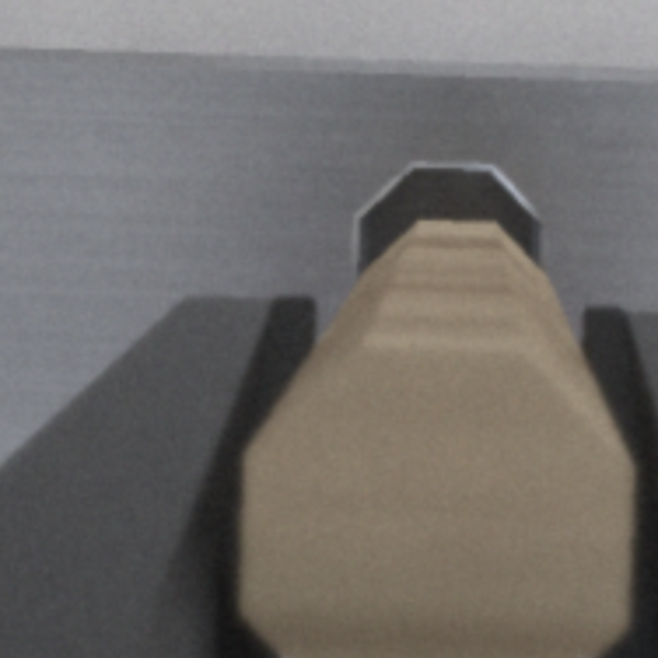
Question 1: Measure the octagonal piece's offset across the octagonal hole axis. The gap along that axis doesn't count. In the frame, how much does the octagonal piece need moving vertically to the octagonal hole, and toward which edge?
2 mm, toward the top edge

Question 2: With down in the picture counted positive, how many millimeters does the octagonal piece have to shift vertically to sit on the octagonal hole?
-2 mm
